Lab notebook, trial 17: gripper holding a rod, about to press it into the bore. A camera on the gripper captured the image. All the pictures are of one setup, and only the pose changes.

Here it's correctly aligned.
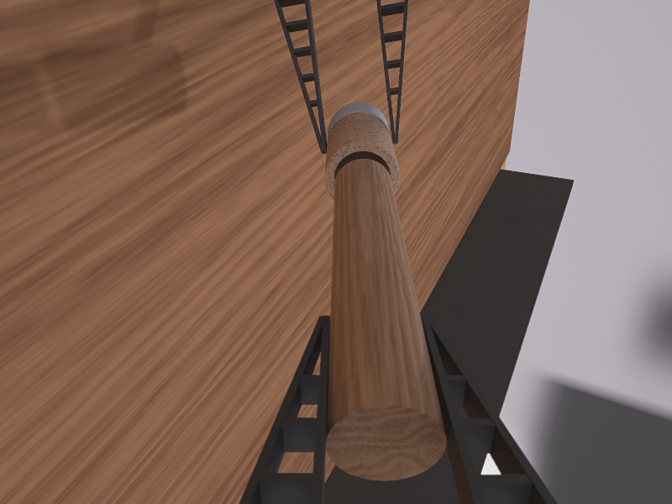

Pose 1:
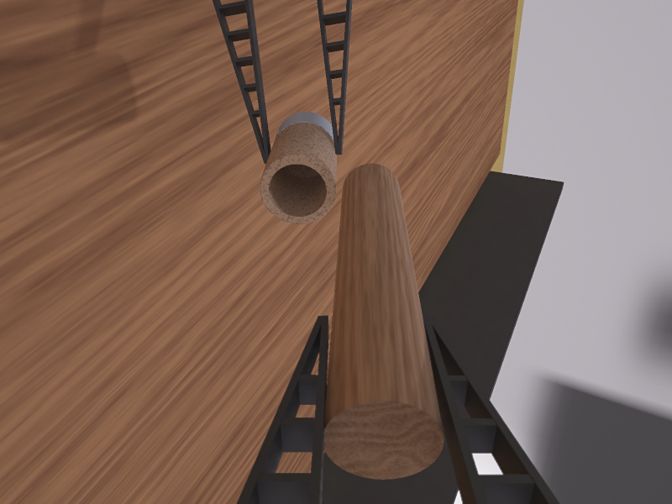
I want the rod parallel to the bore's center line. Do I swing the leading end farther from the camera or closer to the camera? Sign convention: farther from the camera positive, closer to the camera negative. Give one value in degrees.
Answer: -1
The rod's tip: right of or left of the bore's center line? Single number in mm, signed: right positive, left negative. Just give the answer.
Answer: 27.7
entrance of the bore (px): [297, 191]

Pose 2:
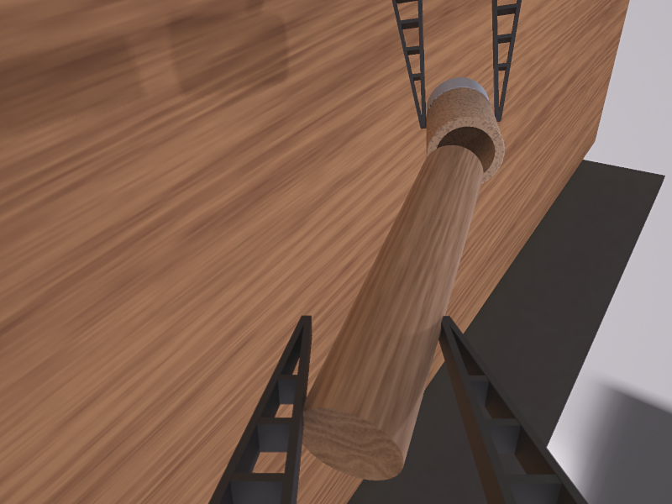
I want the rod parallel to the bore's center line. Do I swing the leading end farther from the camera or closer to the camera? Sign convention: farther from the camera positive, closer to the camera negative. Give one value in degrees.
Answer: 0
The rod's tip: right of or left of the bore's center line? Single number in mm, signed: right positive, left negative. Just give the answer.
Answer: -5.4
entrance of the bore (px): [464, 154]

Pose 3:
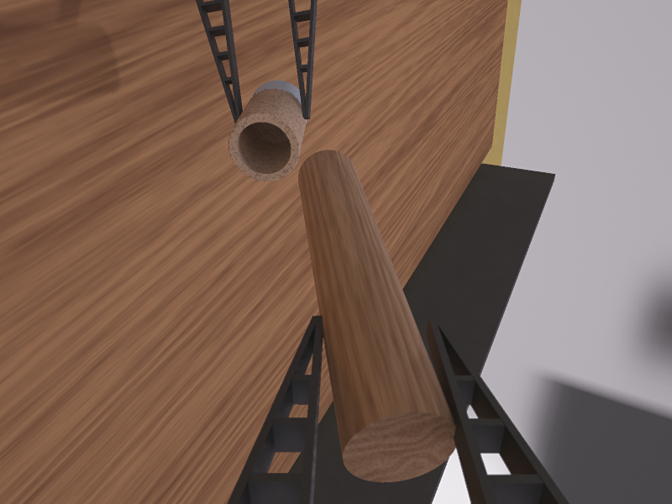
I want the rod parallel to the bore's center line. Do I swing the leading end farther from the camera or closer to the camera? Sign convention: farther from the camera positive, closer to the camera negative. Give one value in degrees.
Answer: 1
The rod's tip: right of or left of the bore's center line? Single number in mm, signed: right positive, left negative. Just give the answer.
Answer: 26.1
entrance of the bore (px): [264, 148]

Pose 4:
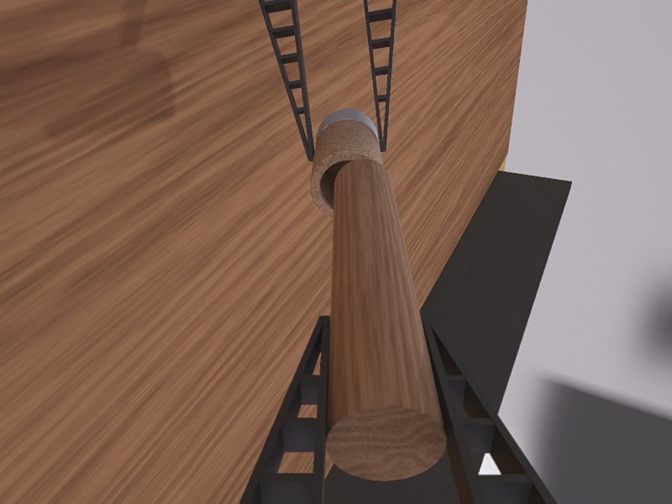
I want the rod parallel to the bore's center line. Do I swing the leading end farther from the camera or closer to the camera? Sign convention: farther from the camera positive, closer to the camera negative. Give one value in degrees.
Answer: 0
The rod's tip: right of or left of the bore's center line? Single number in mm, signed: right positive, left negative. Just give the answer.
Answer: 5.6
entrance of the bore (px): [348, 187]

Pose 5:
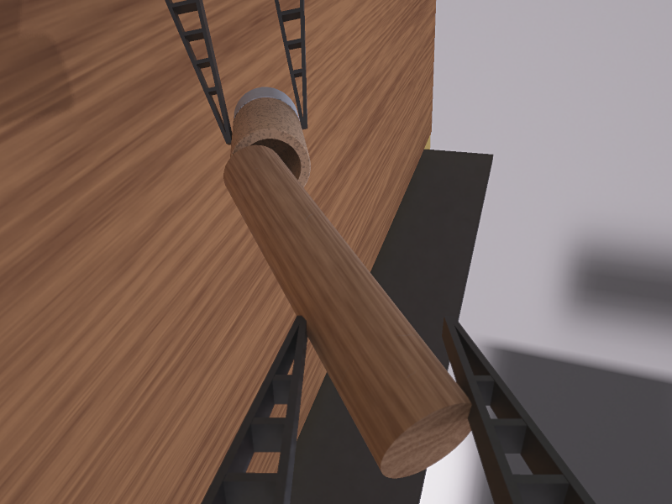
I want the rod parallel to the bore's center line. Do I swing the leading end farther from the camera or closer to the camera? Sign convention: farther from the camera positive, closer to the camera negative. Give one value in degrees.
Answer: 5
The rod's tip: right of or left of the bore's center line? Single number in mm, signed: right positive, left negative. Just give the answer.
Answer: -6.1
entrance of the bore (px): [270, 168]

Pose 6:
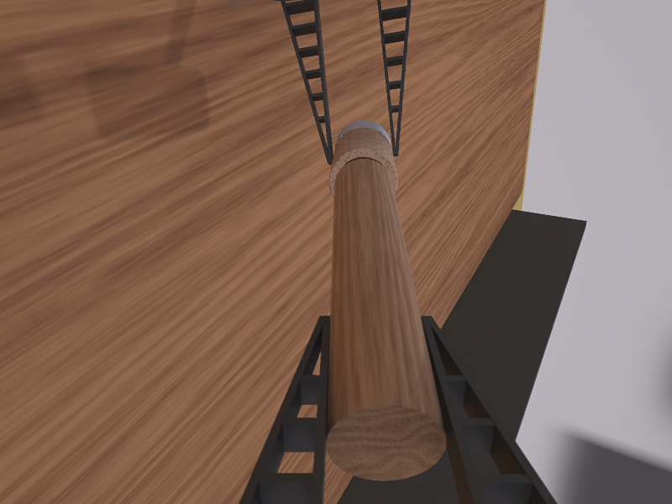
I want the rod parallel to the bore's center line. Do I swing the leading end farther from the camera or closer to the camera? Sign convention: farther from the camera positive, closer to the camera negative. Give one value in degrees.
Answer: 5
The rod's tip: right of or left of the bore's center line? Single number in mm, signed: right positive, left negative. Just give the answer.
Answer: -0.1
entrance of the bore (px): [363, 182]

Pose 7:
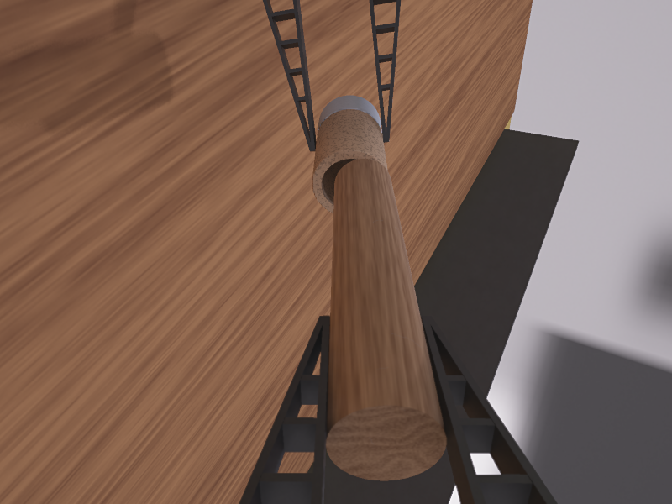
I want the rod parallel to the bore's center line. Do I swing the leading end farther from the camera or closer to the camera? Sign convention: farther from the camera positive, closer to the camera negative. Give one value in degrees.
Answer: -6
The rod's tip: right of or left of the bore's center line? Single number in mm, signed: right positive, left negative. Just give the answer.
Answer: 4.7
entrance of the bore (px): [350, 185]
